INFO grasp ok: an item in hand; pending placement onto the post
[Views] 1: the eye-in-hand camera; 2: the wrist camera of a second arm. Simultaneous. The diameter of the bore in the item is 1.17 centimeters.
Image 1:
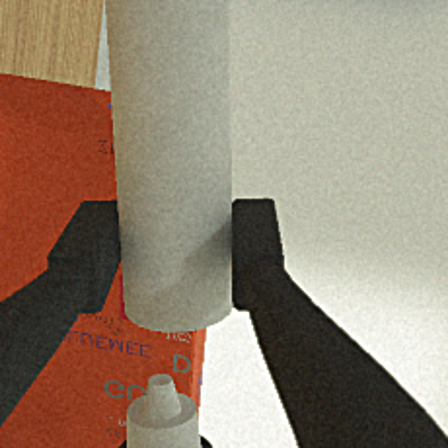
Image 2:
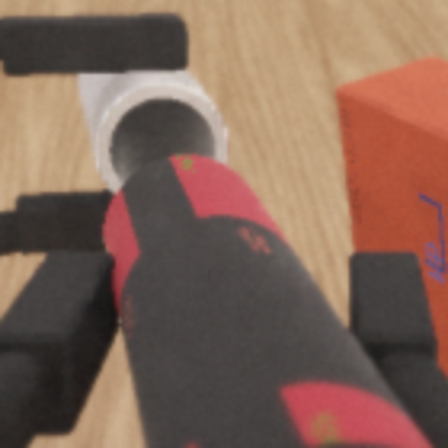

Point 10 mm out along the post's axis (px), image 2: x=162, y=179
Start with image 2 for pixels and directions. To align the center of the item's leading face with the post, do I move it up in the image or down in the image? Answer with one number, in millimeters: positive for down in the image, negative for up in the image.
3.1
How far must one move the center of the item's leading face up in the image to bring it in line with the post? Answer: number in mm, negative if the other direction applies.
-3.1
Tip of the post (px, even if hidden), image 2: x=171, y=201
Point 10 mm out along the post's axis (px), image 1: x=157, y=315
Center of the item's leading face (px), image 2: x=163, y=150
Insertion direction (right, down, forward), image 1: [0.01, 0.94, 0.33]
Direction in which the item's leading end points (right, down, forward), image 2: [0.22, 0.34, -0.92]
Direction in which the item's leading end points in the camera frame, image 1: [0.01, 0.94, 0.33]
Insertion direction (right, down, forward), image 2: [0.22, 0.34, -0.92]
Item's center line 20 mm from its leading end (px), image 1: x=173, y=167
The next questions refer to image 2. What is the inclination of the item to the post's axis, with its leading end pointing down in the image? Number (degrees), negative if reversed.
0
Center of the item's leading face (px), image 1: x=179, y=309
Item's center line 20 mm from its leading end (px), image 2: x=147, y=117
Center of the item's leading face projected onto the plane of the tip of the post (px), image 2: x=173, y=172
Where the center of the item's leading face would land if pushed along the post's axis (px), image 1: x=182, y=378
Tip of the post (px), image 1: x=160, y=379
